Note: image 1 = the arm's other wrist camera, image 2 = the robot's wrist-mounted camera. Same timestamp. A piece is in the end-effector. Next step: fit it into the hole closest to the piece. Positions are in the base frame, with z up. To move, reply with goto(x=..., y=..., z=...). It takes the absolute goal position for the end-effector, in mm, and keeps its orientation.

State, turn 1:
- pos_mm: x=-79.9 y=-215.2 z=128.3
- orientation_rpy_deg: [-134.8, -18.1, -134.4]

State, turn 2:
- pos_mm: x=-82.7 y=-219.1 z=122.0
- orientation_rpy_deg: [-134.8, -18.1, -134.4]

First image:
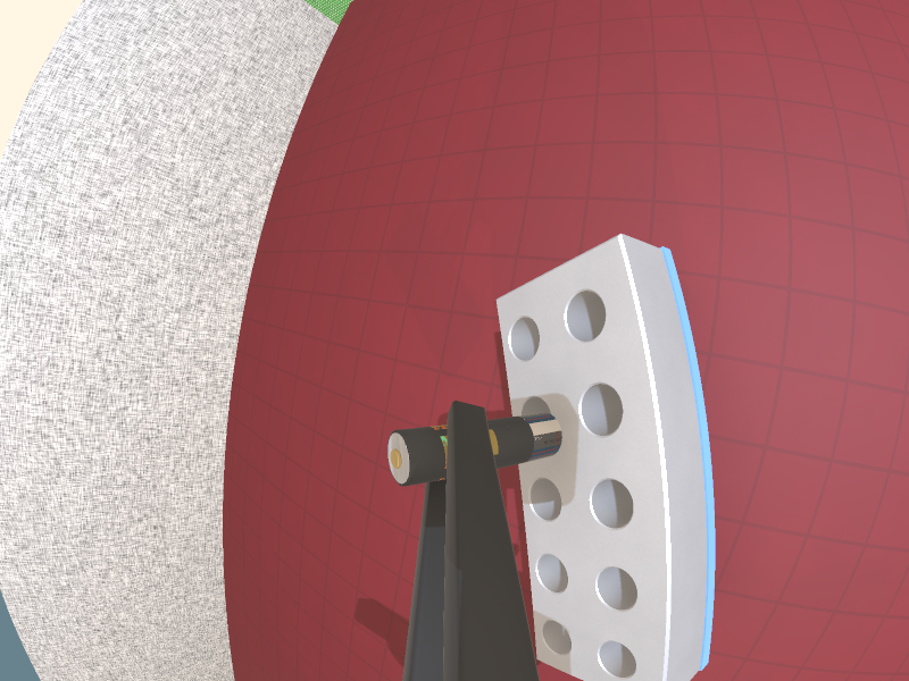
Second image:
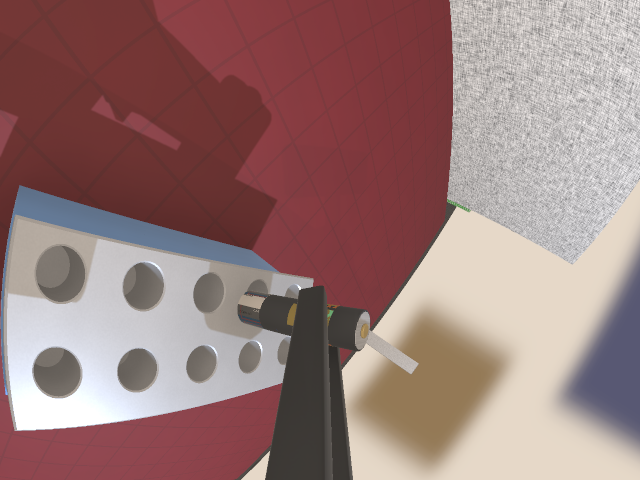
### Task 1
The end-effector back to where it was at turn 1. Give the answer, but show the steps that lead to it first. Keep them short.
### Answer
Now at x=-82.7 y=-219.1 z=122.0
Move by x=2.8 y=3.9 z=6.3
x: -82.7 + 2.8 = -79.9
y: -219.1 + 3.9 = -215.2
z: 122.0 + 6.3 = 128.3
Answer: goto(x=-79.9, y=-215.2, z=128.3)

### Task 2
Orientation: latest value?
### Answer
[-134.8, -18.1, -134.4]
